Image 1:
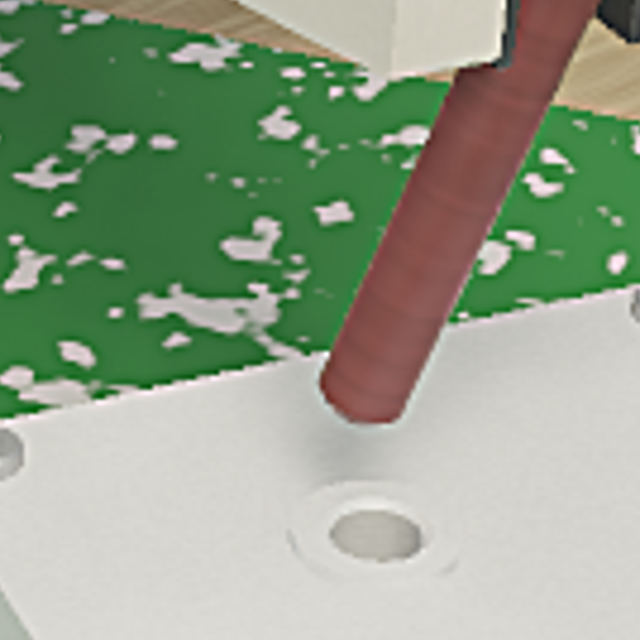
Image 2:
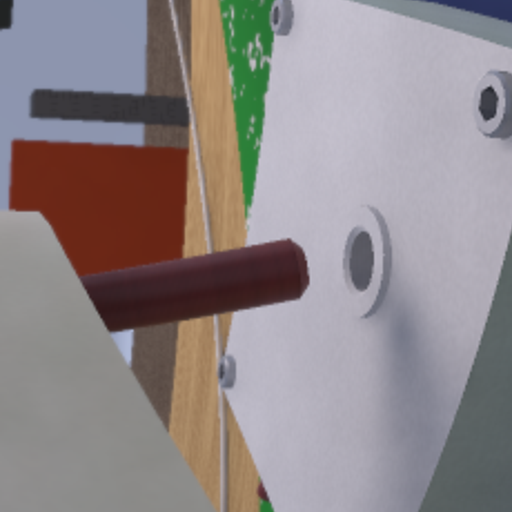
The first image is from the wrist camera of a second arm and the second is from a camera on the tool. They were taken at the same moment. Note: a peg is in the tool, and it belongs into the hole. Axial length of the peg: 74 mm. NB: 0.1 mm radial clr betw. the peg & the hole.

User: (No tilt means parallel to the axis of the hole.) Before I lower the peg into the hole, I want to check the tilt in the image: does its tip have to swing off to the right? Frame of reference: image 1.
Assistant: Yes
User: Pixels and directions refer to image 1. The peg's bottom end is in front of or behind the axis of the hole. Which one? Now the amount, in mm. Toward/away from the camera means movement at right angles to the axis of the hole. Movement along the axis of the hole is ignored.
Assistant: 3.2 mm behind
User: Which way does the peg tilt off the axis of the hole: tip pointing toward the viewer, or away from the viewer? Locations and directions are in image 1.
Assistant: toward
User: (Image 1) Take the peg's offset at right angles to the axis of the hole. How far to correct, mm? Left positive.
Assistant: -2.8 mm
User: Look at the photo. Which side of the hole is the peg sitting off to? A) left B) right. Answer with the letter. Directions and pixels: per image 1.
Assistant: A
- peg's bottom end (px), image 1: (354, 408)
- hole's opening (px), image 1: (377, 529)
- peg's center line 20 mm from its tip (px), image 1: (451, 199)
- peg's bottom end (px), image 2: (304, 266)
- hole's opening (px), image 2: (357, 261)
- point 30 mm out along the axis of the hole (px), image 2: (135, 253)
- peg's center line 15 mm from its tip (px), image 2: (184, 289)
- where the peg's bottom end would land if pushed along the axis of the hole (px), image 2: (372, 268)
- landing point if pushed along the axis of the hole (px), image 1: (345, 504)
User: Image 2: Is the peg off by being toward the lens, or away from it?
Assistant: Toward the lens, 4.2 mm.
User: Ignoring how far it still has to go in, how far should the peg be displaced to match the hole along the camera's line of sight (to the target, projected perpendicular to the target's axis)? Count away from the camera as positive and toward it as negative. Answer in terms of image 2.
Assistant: +4.2 mm
